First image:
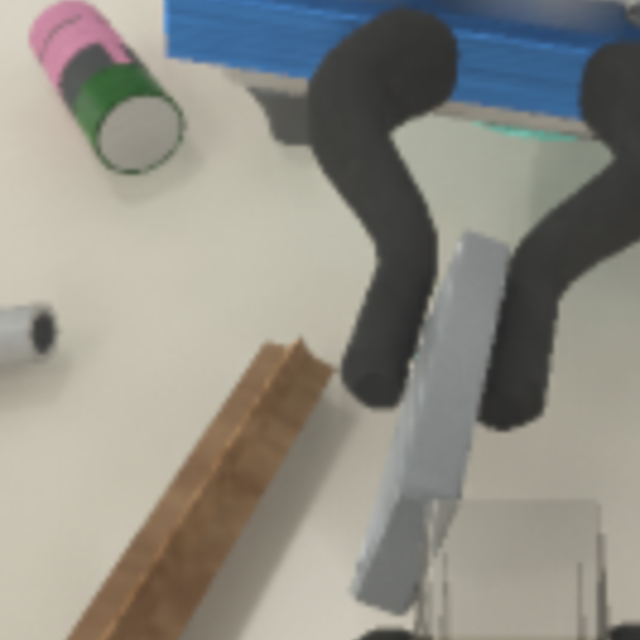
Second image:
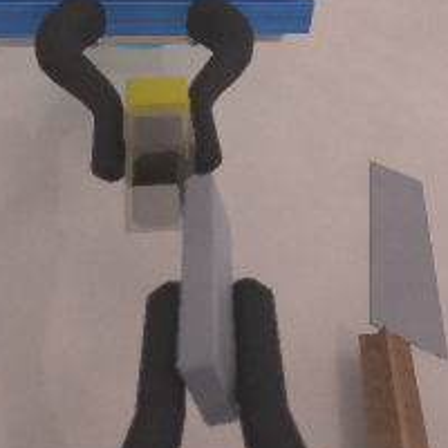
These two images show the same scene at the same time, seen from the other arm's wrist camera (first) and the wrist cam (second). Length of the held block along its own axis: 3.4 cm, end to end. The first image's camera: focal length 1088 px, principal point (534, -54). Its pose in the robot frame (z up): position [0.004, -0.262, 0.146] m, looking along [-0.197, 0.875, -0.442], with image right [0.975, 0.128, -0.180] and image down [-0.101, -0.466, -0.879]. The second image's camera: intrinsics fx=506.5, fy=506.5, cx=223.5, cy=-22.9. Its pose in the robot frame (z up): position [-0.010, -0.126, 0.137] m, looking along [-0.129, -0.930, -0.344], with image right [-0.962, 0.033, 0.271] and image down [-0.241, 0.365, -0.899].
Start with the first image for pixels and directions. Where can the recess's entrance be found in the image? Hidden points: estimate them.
(513, 603)
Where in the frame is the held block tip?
(400, 557)
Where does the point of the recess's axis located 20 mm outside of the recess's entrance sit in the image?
(516, 411)
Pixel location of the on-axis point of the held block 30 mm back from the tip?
(461, 310)
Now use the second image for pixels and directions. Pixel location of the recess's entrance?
(158, 190)
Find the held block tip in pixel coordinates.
(208, 202)
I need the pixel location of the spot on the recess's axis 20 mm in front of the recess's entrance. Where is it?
(163, 285)
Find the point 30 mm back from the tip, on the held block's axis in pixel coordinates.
(210, 367)
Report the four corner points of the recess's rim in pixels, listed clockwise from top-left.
(133, 153), (187, 150), (181, 224), (131, 228)
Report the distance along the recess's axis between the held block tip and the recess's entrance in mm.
3.9 mm
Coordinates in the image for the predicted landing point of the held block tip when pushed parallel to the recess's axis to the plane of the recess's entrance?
(205, 186)
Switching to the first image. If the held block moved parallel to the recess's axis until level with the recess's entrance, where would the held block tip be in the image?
(395, 600)
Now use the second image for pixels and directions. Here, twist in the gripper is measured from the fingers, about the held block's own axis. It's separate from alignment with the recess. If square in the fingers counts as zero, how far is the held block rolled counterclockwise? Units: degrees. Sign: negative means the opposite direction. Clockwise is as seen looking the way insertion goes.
13
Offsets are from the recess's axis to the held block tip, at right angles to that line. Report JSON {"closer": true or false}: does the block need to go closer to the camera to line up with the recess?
{"closer": true}
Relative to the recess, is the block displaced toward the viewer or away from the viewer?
Away from the viewer
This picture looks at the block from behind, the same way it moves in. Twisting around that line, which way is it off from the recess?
Counterclockwise.
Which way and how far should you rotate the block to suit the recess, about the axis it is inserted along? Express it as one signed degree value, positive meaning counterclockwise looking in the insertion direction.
-19°
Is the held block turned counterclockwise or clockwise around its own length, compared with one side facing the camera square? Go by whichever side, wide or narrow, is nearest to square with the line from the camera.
counterclockwise
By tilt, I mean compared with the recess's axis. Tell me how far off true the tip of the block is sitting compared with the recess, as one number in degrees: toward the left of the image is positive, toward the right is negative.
-7°
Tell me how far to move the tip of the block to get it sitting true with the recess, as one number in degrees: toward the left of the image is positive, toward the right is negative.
7°
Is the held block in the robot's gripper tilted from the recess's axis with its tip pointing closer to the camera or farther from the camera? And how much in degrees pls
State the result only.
farther, 1°
